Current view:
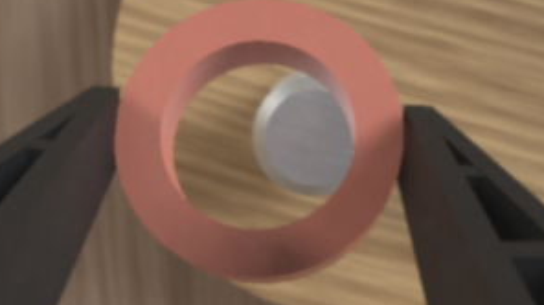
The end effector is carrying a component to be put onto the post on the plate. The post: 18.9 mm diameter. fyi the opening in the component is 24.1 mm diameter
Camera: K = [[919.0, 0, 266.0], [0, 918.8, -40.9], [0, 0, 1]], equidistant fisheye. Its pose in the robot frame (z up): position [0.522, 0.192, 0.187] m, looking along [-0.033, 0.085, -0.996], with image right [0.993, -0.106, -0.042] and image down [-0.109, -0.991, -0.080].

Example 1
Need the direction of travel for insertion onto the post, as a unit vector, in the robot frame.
[0.00, 0.00, -1.00]
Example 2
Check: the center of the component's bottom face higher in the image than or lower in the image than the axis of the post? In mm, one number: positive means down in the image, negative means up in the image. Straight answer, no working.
-0.4
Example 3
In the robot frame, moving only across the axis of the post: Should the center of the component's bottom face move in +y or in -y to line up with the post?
-y
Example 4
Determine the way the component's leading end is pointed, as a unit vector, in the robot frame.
[-0.02, -0.35, -0.94]
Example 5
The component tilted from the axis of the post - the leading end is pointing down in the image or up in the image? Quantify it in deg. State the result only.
down, 20°
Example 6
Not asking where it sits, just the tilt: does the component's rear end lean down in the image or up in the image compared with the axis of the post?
up
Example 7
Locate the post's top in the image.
(314,137)
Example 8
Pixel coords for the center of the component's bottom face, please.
(262,150)
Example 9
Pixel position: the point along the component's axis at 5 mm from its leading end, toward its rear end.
(259,141)
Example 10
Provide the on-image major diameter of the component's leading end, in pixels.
268 px
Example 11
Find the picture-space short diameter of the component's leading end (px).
257 px
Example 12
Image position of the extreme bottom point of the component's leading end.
(259,284)
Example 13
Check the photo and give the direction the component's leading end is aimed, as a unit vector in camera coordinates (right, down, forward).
[0.06, 0.42, 0.90]
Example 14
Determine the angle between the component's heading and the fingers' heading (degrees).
34°
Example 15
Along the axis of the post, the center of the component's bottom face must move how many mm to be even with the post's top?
Hard to tell when looking along the axis: roughly 9 to 24 mm. A side view would help.
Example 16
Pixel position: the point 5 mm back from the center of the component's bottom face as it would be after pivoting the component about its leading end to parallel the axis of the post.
(260,155)
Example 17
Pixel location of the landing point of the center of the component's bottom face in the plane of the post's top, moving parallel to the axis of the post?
(267,135)
